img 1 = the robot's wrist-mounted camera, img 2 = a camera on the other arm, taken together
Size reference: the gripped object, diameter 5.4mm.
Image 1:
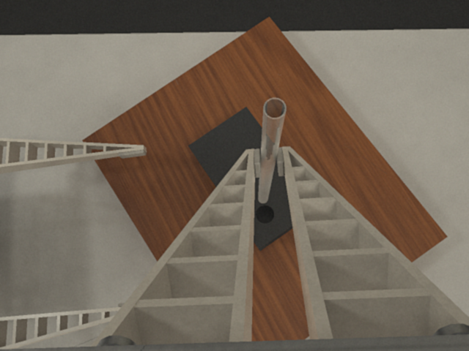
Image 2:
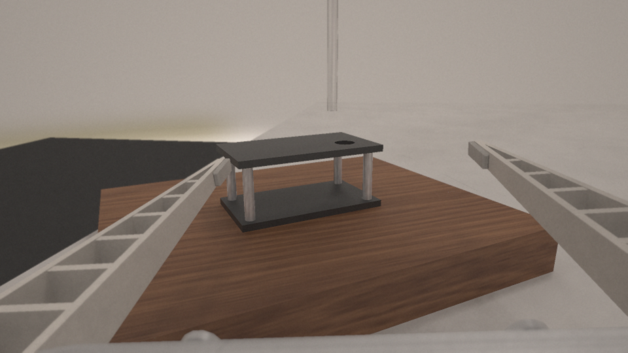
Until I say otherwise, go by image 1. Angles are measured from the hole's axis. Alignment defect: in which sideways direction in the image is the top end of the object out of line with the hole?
Right

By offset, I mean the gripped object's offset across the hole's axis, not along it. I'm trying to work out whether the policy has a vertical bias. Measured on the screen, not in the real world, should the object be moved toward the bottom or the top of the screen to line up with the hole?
Bottom

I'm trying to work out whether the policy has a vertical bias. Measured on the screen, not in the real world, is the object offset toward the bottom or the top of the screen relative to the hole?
Top
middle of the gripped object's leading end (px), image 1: (263, 198)
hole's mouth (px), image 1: (265, 214)
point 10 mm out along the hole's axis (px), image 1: (264, 212)
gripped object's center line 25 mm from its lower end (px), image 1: (264, 190)
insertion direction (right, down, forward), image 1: [0.08, 0.21, 0.97]
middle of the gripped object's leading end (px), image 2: (332, 110)
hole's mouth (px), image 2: (344, 142)
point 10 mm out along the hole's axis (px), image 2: (344, 123)
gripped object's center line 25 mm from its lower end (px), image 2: (332, 60)
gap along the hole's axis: 1.69 cm
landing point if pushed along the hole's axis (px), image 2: (332, 142)
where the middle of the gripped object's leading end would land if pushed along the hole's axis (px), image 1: (263, 203)

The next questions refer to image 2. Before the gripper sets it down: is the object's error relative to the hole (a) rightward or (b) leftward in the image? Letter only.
b
